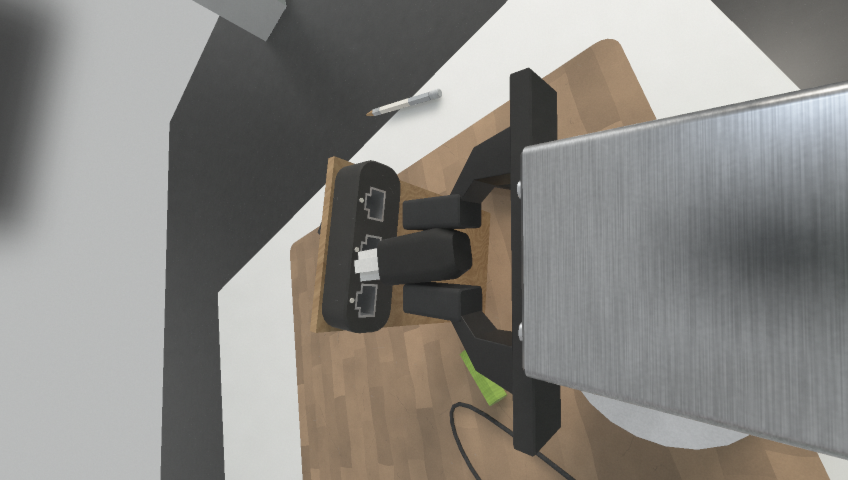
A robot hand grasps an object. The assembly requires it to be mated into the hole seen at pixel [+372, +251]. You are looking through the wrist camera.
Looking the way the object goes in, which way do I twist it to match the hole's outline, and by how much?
Clockwise, 7°
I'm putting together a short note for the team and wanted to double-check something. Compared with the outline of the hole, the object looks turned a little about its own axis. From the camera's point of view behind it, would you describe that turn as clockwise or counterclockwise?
Counterclockwise
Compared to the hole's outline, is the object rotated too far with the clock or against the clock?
against
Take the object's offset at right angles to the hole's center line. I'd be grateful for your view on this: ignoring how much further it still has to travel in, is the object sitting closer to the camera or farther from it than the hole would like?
closer
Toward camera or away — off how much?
8 mm toward the camera.
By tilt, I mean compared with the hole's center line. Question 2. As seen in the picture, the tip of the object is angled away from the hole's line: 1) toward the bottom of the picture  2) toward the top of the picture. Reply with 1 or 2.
1
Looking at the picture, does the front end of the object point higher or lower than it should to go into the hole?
lower
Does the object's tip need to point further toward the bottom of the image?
No
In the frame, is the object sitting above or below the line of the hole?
Below
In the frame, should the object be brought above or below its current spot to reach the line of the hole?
Above
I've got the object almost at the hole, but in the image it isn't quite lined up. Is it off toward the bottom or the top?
bottom
